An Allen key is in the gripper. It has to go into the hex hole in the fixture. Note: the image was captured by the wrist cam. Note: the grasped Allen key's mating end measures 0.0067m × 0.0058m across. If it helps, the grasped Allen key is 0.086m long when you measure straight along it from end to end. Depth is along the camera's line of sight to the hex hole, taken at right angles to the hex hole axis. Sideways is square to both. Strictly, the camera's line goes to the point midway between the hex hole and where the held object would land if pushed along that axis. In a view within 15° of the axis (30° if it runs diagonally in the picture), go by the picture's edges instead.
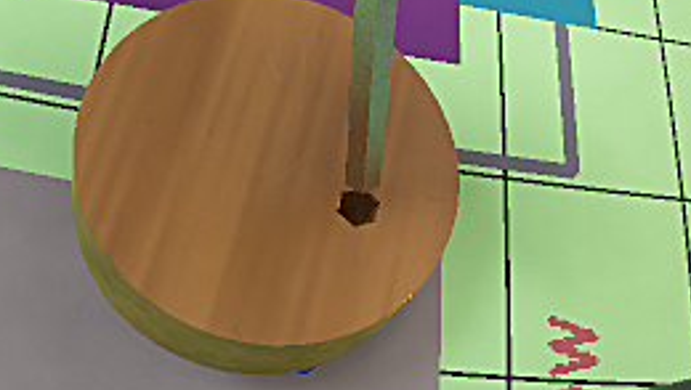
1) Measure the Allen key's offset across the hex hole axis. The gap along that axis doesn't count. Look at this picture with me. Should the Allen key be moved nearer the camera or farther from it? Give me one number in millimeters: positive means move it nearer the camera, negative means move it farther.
+3 mm

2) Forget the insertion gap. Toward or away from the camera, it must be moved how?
Toward the camera

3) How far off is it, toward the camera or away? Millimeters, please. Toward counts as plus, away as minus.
-3 mm

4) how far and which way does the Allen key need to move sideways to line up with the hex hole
2 mm right

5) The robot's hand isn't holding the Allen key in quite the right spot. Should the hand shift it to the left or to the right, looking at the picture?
It should shift it to the right.

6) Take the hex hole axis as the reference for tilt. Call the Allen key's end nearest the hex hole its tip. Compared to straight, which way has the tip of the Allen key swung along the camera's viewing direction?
Toward the camera

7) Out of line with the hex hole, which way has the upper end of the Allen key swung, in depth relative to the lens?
Away from the lens

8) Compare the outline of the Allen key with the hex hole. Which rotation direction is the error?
Counterclockwise

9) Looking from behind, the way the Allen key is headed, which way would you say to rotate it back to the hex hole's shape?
Clockwise.

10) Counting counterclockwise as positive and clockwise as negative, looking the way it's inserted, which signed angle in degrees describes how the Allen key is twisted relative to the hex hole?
11.3°

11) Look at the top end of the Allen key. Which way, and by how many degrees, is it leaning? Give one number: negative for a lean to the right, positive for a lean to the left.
+15.6°
